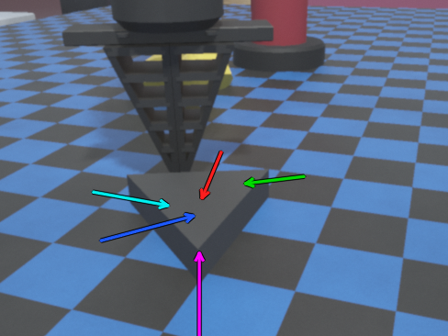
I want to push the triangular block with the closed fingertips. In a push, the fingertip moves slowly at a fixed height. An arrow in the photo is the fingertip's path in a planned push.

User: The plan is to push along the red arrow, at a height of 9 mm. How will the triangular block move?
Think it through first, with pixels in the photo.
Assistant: The push goes from (221, 152) to (202, 197).
In the photo, it goes mostly down.
The center of mass is at (199, 208). Projected to the push's height, it's at (198, 203).
The push's line passes through the center of mass.
Pushing down, through the center of mass, slides it with almost no turn.
Answer: It slides along with almost no turn.
